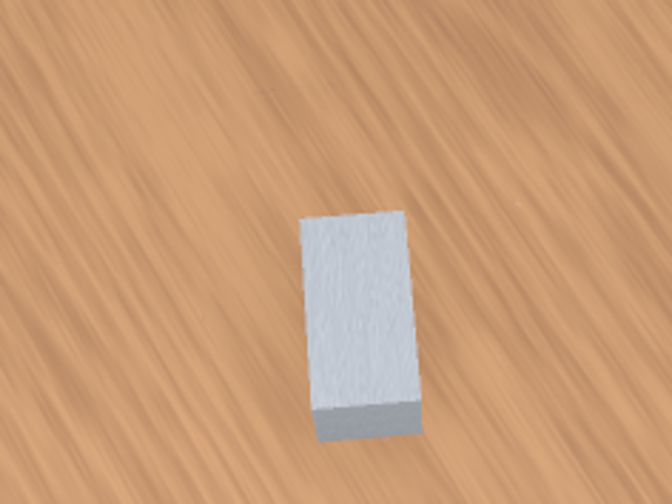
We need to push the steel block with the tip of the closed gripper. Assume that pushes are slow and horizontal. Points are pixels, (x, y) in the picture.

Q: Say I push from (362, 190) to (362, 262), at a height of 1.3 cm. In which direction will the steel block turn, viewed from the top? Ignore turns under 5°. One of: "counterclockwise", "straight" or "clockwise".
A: straight
